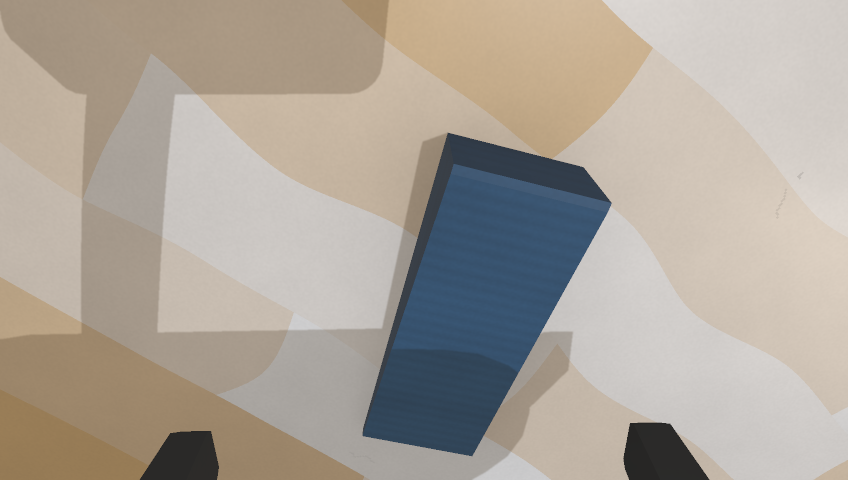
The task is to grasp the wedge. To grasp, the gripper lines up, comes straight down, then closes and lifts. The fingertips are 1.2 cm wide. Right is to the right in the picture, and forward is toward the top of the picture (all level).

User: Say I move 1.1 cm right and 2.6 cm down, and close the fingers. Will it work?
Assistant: No.
